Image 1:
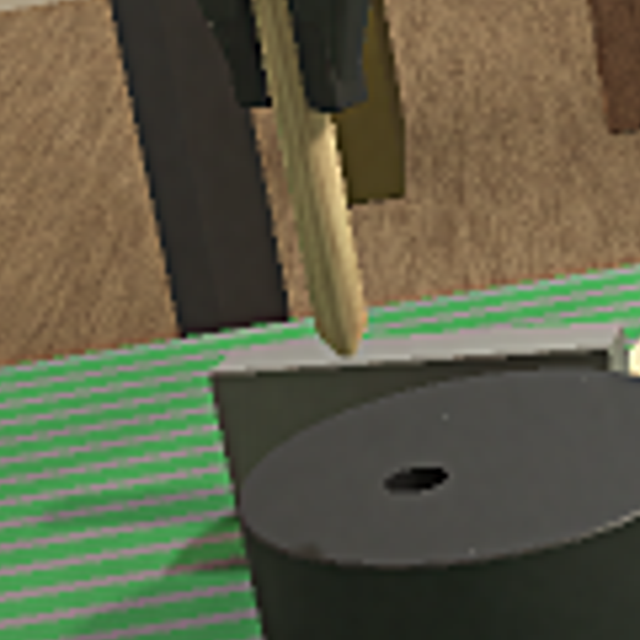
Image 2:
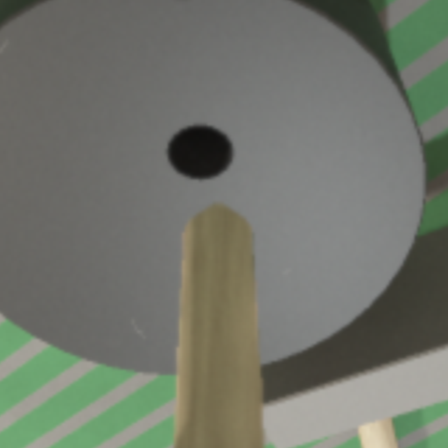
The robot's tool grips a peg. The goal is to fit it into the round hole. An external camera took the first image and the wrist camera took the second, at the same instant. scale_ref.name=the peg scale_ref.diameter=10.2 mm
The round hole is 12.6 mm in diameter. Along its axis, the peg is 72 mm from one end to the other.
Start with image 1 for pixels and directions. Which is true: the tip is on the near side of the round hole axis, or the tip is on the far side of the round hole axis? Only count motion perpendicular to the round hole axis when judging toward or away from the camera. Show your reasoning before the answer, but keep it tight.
Image 1: tip at (347, 355), round hole at (416, 479)
Image 2: tip at (218, 210), round hole at (200, 152)
Let g be the gap along the axis, d the offset away from image 1's camera, and s the offset to the right in image 1
s ≈ -8.7 mm
In image 1 it looks 25.4 mm out along the axis: 0.93 g + 0.37 d = 25.4
In image 2 it looks 3.0 mm across the axis (right is positive): 0.75 d - 0.66 s = 3.0
Solving: g = 28.8 mm, d = -3.7 mm
Final answer: near side
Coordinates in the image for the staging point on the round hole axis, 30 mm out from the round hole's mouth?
(390, 336)
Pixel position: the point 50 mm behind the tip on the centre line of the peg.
(299, 101)
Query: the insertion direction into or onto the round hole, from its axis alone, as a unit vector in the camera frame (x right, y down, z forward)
[0.16, 0.92, 0.36]
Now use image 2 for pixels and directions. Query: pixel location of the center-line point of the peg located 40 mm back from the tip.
(219, 424)
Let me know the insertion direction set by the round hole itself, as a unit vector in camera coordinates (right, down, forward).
[0.02, -0.55, 0.84]
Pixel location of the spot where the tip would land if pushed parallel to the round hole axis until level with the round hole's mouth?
(217, 112)
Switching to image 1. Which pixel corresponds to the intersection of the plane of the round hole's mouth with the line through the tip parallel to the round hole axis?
(373, 494)
